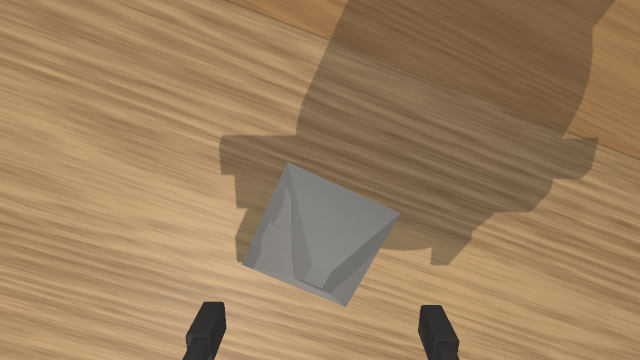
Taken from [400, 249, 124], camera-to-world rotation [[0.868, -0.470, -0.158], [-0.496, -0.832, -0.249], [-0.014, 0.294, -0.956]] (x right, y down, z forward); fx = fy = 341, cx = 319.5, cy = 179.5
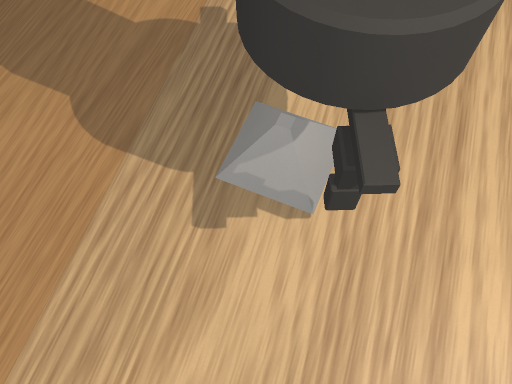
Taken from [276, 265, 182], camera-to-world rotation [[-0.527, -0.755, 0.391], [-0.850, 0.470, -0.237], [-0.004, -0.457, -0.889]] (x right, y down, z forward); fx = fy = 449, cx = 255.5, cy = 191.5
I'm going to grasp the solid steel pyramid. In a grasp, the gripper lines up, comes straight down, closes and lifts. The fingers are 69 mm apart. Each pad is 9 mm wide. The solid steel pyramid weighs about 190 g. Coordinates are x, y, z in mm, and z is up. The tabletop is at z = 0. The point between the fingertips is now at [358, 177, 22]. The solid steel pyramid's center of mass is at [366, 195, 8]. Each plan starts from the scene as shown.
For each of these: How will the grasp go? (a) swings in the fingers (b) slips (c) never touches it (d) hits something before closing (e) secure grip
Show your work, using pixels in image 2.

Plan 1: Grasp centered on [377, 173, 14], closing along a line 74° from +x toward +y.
Open fingertips: [239, 117] and [379, 85]
Their height above the table: 14 mm
Way in: clear.
The fingers overlap it by 6 mm from their tips.
They meet a corner or a slope.
That's too steep for friction to hold.
Answer: b

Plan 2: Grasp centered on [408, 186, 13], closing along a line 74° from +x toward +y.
Open fingertips: [183, 86] and [318, 57]
Their height above the table: 13 mm
Way in: clear.
Between the pads: nothing. They close 18 mm to the side of it.
Answer: c
